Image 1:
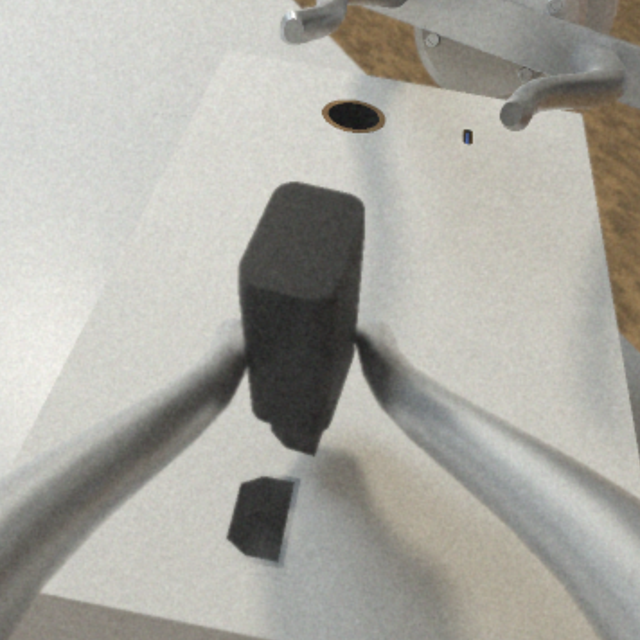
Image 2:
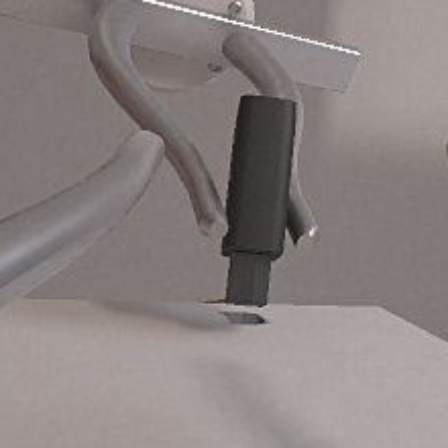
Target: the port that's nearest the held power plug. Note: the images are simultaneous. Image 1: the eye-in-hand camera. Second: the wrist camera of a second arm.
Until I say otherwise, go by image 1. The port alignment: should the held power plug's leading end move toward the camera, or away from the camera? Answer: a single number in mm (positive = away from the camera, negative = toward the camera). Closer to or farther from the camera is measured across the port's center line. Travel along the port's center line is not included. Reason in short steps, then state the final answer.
Image 1: bottom at [304, 412], port at [260, 515]
Image 2: bottom at [245, 304], port at [244, 318]
Let g be the gap along the axis, d the offset away from image 1's camera, and s the offset to the right in image 1
s ≈ 5.1 mm
In image 1 it looks 19.3 mm out along the axis: 0.55 g + 0.84 d - 0.03 s = 19.3
In image 2 it looks 3.1 mm out along the axis: 0.98 g - 0.17 d - 0.05 s = 3.1
Solving: g = 6.7 mm, d = 18.8 mm
So: -18.8

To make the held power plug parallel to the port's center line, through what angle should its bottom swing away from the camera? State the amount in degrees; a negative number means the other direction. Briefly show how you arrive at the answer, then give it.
Bottom at [304, 412]
30 mm back along its center line: [303, 315]
If it were straight, that would be at [325, 290]
The difference has a component of 25.0 px toward the camera
At about 4.3 px/mm, that's 25.0 / 4.3 = 5.8 mm
Its top leans asin(5.8 / 30) = 11° that way, so its bottom points away from the camera
So: -11

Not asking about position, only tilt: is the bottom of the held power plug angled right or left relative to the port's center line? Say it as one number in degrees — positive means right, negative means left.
+5

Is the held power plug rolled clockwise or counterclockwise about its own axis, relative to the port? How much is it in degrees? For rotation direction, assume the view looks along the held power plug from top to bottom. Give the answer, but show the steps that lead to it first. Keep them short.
Across its bottom, its midline runs from [281, 406] to [327, 419]
Matched to the port, that would run from [280, 409] to [328, 416]
So it's rolled about 8° clockwise
So: Clockwise, 8°
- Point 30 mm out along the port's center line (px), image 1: [274, 402]
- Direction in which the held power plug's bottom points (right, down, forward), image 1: [0.00, 0.56, 0.83]
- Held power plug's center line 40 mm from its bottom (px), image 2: [262, 138]
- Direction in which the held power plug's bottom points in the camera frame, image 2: [-0.09, 0.97, -0.21]
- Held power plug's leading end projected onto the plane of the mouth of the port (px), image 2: [243, 333]
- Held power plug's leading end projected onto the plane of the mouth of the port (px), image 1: [300, 435]
